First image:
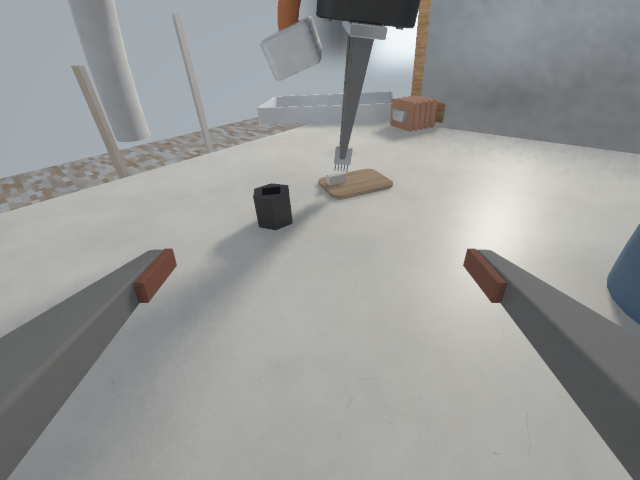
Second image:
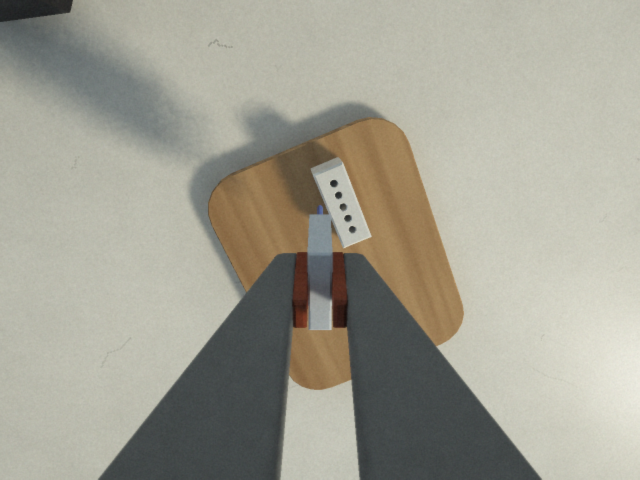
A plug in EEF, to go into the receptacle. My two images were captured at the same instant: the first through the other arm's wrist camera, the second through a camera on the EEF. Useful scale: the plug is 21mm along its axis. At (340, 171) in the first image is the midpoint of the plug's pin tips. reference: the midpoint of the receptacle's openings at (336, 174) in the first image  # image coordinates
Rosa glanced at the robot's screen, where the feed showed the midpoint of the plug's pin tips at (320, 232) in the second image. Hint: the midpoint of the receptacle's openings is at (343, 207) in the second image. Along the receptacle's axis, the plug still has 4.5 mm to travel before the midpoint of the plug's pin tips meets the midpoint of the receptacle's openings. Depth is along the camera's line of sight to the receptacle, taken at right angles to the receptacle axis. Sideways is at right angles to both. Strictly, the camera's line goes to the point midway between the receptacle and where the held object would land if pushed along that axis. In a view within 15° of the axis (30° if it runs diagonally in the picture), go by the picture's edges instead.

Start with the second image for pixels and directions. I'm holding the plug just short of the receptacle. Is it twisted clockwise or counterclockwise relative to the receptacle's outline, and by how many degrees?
Clockwise, 22 degrees.

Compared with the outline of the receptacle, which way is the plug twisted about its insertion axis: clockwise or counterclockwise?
It's twisted clockwise.
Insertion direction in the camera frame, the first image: [0.06, 0.84, 0.54]
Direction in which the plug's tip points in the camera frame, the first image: [-0.10, 0.79, 0.61]
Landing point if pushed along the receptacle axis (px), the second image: (318, 225)

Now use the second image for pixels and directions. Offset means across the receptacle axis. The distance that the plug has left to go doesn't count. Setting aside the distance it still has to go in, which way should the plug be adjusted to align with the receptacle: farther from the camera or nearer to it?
Nearer

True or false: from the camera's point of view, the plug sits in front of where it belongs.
False
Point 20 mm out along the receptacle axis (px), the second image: (359, 238)
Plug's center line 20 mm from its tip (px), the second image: (320, 291)

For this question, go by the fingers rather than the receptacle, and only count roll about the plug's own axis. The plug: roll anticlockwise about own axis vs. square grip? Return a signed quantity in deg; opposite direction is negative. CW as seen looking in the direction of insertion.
0

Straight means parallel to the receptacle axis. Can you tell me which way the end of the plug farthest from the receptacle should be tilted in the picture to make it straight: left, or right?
Right

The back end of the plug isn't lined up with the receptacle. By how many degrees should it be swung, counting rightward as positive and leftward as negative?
+7°
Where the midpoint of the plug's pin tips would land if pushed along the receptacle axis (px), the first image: (340, 176)

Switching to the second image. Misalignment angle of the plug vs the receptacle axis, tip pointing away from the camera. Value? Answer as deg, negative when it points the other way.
-7
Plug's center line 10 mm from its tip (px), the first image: (342, 160)
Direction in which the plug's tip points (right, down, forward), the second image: [0.00, -0.46, 0.89]
